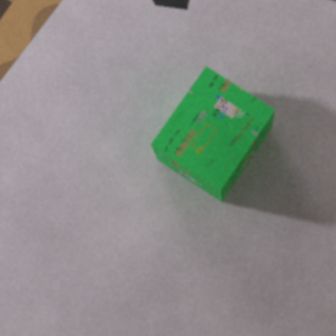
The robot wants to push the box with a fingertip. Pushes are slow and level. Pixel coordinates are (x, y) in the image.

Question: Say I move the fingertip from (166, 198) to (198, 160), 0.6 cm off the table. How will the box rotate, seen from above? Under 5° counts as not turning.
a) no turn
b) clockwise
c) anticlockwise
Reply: a
